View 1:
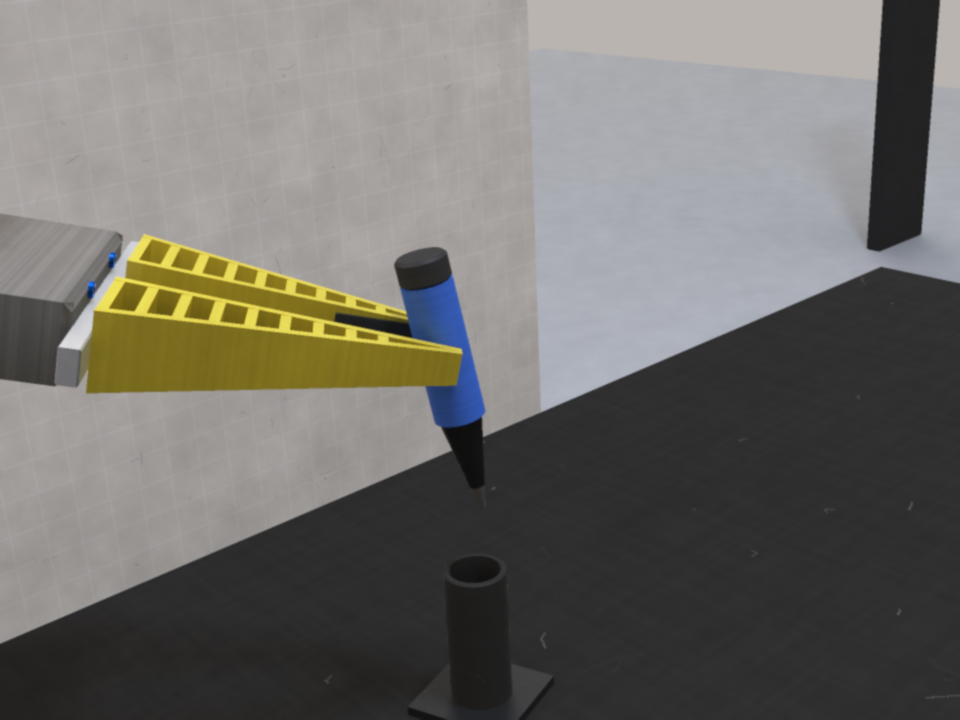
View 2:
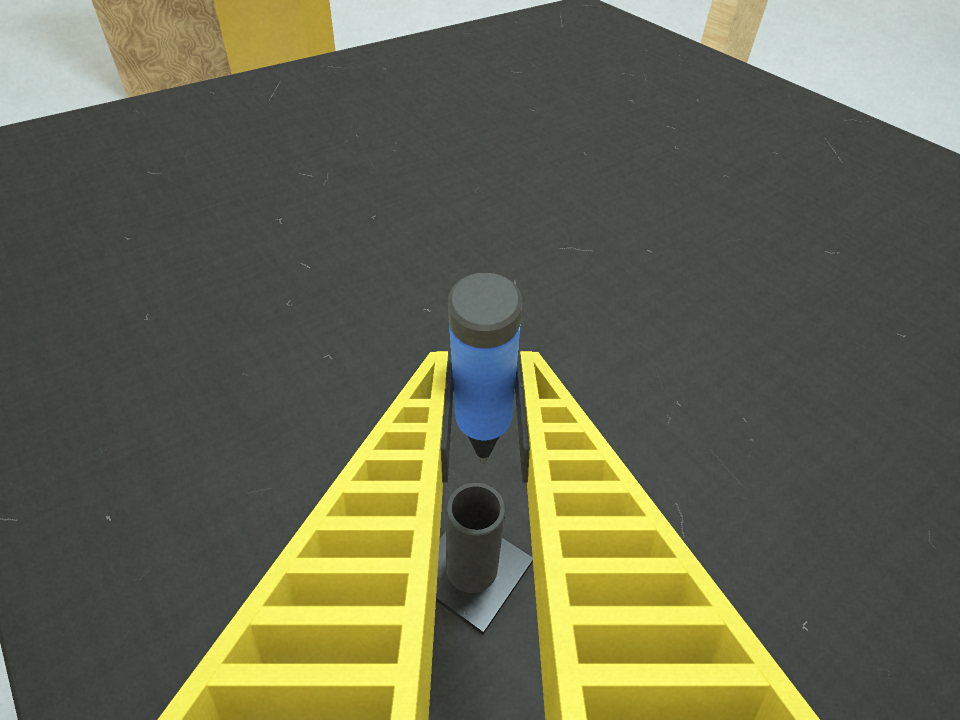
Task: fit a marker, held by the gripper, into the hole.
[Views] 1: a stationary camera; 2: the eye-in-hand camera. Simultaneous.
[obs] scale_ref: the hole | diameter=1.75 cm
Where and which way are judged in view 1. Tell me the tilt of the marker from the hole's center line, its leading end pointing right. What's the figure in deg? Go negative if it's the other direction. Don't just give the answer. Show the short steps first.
Leading end at x=482, y=507
50 mm back along its center line: x=447, y=366
If it were straight, that would be at x=475, y=364
The difference has a component of 27.8 px left
At about 3.21 px/mm, that's 27.8 / 3.21 = 8.7 mm
Its back end leans asin(8.7 / 50) = 10° that way, so its leading end points right
=> +10

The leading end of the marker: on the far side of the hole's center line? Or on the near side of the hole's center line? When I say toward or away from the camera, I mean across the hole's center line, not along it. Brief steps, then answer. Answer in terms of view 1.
View 1: leading end at x=482, y=507, hole at x=474, y=569
View 2: leading end at x=483, y=461, hole at x=476, y=507
Let g be the gap along the axis, d the offset away from view 1's camera, and s the offset to the right in view 1
s ≈ 3.8 mm
In view 1 it looks 19.6 mm out along the axis: 0.86 g + 0.51 d = 19.6
In view 2 it looks 1.4 mm across the axis (right is positive): -1.0 d + 0.02 s = 1.4
Solving: g = 23.6 mm, d = -1.3 mm
=> near side

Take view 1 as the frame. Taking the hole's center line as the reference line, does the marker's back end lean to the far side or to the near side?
far side

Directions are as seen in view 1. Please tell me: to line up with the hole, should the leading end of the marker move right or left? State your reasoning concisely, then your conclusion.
Leading end at x=482, y=507, hole at x=474, y=569
Gap along the axis ≈ 23.5 mm
Pushed straight in, it lands at x=486, y=570
Its miss has a component of 11.4 px right
Scale that way ≈ 3.01 px/mm
Offset = 11.4 / 3.01 = 3.8 mm
=> left
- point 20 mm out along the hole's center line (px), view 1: x=471, y=515
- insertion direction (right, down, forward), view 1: [0.05, 0.93, 0.36]
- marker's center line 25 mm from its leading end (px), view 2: x=483, y=427
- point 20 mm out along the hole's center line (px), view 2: x=478, y=476
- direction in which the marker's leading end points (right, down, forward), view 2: [0.00, 0.55, 0.83]
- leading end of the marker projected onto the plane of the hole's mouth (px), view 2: x=480, y=498

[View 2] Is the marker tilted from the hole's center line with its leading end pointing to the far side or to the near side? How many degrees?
10° to the far side

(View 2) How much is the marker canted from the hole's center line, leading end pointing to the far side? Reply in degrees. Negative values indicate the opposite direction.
+10
